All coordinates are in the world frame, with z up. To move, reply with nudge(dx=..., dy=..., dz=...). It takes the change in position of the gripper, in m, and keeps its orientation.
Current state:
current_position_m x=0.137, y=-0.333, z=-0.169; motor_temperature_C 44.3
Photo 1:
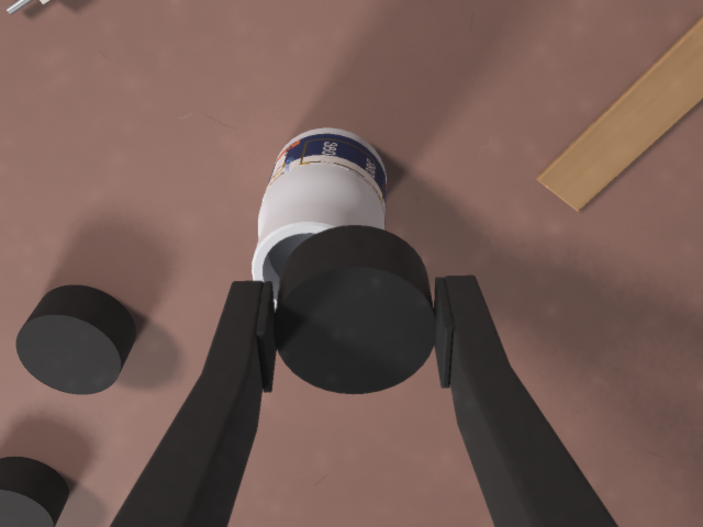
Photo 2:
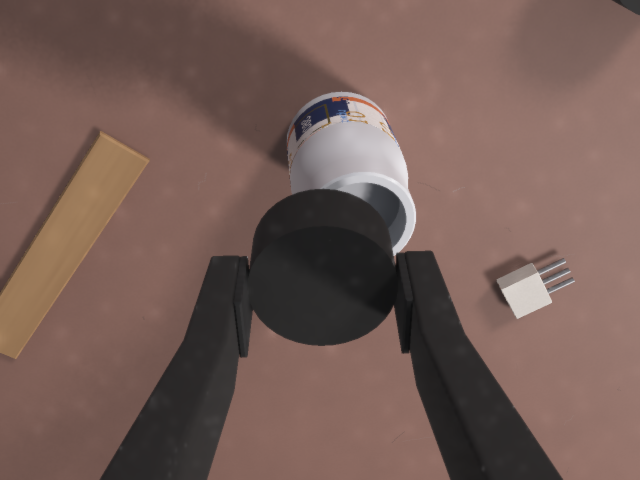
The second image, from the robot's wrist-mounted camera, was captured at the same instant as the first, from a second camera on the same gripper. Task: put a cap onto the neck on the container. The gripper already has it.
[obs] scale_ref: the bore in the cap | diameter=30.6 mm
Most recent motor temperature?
44.3 C
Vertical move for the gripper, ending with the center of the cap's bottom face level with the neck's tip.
nudge(dx=0.000, dy=0.000, dz=-0.007)
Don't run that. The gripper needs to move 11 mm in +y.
nudge(dx=0.000, dy=0.011, dz=0.000)
